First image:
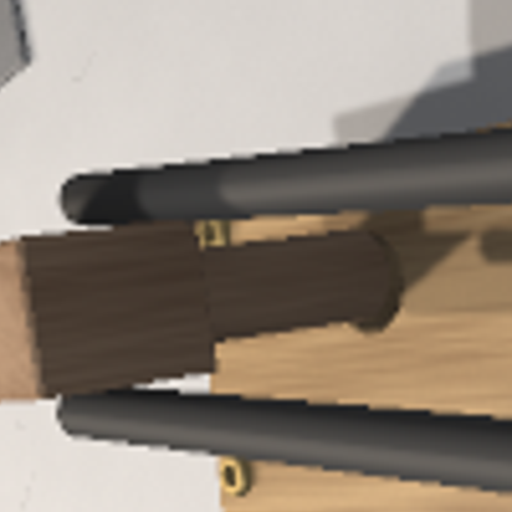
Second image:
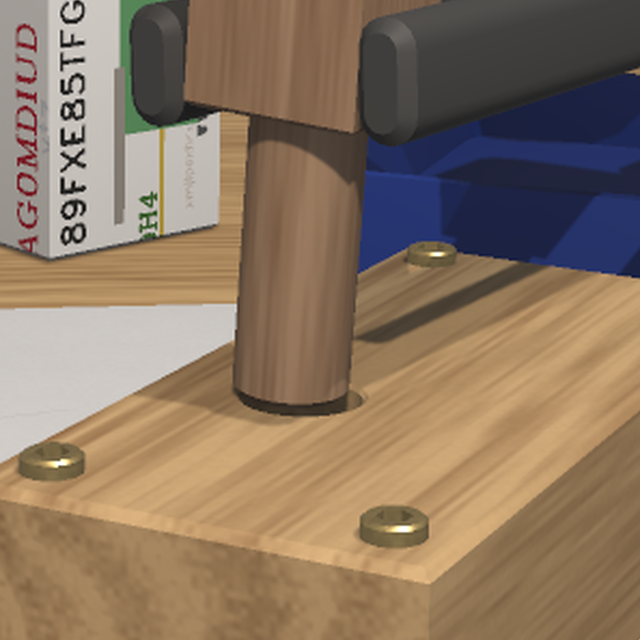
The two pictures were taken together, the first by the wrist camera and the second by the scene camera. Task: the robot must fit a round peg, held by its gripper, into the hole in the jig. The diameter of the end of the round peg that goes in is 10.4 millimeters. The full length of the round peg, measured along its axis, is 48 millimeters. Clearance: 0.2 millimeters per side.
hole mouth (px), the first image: [368, 283]
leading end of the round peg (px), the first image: [362, 274]
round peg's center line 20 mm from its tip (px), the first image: [215, 294]
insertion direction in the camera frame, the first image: [0.89, -0.04, 0.45]
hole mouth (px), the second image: [302, 395]
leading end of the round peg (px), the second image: [290, 389]
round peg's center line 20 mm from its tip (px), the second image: [305, 173]
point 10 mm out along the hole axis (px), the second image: [304, 287]
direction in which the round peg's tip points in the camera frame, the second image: [-0.08, 0.97, 0.25]
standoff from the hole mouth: 0.5 mm
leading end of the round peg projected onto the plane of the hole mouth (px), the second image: [290, 394]
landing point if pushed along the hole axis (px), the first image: [365, 273]

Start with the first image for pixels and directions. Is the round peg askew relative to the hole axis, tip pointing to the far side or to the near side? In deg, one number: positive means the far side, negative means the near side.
-1

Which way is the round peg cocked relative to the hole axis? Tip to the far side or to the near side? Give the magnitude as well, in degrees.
1 degree to the near side

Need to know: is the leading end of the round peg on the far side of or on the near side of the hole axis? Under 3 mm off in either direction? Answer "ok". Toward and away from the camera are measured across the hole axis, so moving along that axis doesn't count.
ok

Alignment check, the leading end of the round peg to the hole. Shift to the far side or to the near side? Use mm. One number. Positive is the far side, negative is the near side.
-0.3

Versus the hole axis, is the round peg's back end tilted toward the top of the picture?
no

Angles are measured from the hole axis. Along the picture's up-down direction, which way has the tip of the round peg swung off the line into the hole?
Upward

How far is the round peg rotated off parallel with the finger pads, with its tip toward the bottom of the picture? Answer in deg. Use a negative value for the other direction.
-7

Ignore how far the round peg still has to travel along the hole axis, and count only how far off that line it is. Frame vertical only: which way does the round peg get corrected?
Toward the bottom

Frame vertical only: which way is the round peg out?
Toward the top

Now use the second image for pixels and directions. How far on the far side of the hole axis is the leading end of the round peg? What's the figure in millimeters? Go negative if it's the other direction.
0.3

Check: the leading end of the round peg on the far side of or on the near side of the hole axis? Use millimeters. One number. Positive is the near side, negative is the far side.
-0.3
